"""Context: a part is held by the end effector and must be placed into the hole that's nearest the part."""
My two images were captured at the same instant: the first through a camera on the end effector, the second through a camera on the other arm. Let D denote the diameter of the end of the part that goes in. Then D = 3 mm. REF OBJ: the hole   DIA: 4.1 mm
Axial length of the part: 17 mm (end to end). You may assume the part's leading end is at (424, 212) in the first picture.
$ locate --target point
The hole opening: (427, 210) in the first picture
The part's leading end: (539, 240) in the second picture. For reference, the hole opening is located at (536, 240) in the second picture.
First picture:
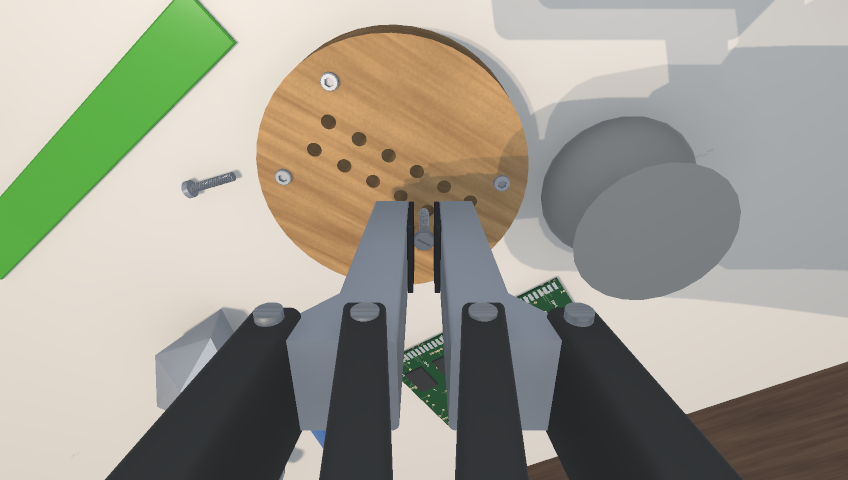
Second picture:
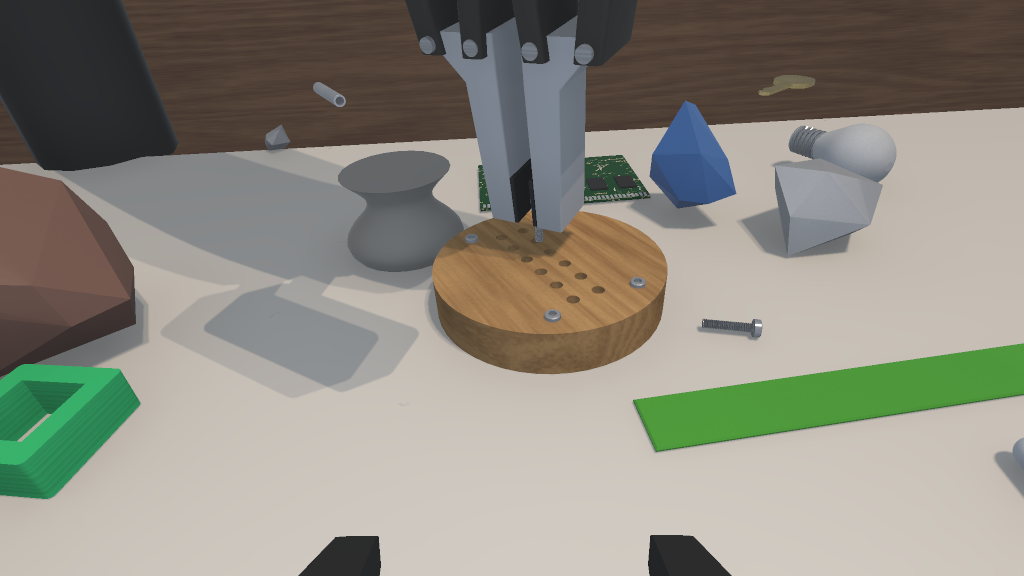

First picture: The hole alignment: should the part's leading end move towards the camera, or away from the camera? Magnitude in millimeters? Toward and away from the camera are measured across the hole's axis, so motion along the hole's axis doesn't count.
0.5 mm towards
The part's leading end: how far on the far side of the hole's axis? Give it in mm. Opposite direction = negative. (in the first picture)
+0.5
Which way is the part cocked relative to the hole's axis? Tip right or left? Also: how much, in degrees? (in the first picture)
0°
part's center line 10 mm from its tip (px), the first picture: (424, 229)
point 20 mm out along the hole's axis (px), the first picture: (427, 246)
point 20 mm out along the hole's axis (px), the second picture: (534, 189)
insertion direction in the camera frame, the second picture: [0.05, 0.83, 0.55]
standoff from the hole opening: 0.1 mm
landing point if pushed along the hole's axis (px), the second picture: (539, 240)
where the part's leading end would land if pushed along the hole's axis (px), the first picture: (424, 211)
